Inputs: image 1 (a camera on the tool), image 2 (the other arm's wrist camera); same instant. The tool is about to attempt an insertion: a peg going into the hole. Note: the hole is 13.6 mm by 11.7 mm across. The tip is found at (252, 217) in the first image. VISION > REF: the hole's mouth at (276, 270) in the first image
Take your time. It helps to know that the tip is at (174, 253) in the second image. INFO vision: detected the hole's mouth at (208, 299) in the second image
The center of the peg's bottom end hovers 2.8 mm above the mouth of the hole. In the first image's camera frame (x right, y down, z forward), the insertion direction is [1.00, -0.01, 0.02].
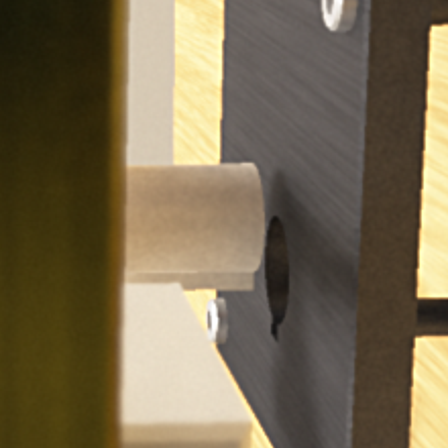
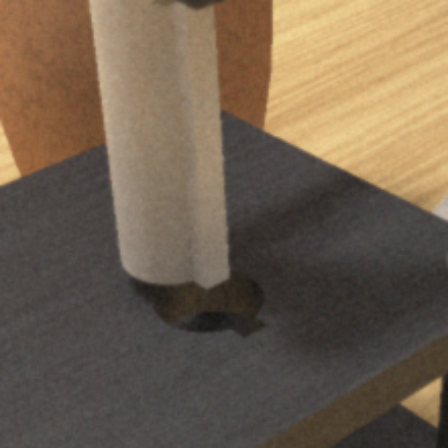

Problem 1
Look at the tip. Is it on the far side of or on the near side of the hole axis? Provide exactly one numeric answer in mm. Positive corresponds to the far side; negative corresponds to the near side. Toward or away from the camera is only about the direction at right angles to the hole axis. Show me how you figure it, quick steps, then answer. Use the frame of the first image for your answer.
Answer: The first image: tip at (252, 217), hole at (276, 270)
The second image: tip at (174, 253), hole at (208, 299)
Let g be the gap along the axis, d the offset away from the first image's camera, and s the offset downward in the first image
s ≈ -5.7 mm
In the first image it looks 2.3 mm out along the axis: 0.98 g + 0.22 d = 2.3
In the second image it looks 5.1 mm out along the axis: 0.82 g - 0.46 d - 0.35 s = 5.1
Solving: g = 2.8 mm, d = -1.8 mm
Answer: -1.8
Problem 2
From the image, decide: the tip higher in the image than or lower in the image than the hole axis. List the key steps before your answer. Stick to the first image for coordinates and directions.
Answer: Tip at (252, 217), hole at (276, 270)
Gap along the axis ≈ 2.8 mm
Pushed straight in, it lands at (278, 216)
Its miss has a component of 53.2 px toward the top of the picture
Scale that way ≈ 9.4 px/mm
Offset = 53.2 / 9.4 = 5.7 mm
Answer: higher
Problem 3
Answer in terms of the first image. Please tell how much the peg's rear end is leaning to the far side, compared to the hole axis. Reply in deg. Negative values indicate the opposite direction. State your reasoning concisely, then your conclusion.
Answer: Tip at (252, 217)
10 mm back along its center line: (158, 218)
If it were straight, that would be at (158, 218)
The difference has a component of 0.0 px to the near side
At about 1.45 px/mm, that's 0.0 / 1.45 = 0.0 mm
Its rear end leans asin(0.0 / 10) = 0° that way
Answer: 0
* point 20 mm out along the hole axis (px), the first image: (90, 273)
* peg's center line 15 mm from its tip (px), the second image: (163, 127)
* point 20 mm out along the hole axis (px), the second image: (196, 127)
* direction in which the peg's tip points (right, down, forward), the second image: [0.08, 0.81, 0.58]
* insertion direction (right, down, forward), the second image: [0.08, 0.81, 0.58]
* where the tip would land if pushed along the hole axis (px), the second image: (176, 275)
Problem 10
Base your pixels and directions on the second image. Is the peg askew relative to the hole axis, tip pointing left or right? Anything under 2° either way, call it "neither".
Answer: neither
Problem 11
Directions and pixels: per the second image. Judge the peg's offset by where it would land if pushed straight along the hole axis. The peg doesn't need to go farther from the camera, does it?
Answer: No, it doesn't.
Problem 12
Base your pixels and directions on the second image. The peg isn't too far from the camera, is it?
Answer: Yes, it is.
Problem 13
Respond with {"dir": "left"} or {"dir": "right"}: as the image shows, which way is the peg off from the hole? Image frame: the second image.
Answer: {"dir": "left"}
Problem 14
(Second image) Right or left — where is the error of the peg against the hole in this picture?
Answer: Left
